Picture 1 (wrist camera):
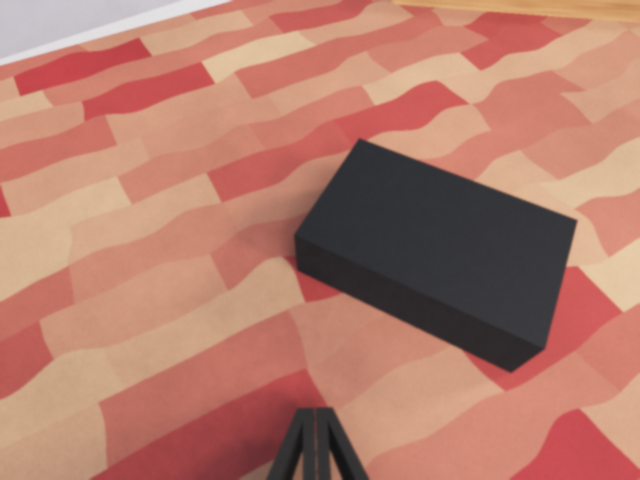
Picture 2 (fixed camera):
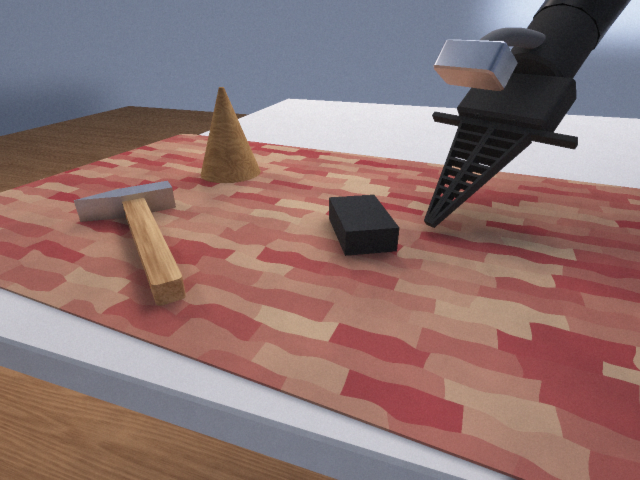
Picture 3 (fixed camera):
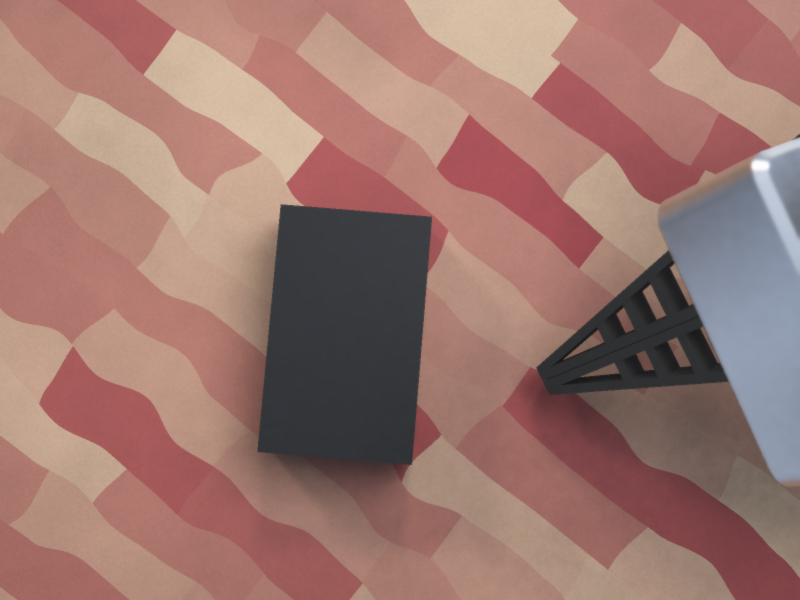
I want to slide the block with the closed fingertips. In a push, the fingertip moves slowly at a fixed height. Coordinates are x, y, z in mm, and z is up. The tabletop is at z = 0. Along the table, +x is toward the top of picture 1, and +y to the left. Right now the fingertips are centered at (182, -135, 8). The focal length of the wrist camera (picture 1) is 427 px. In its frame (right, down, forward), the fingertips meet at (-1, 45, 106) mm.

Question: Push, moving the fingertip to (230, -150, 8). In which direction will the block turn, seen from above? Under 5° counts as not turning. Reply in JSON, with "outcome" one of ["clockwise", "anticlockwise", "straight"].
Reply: {"outcome": "clockwise"}
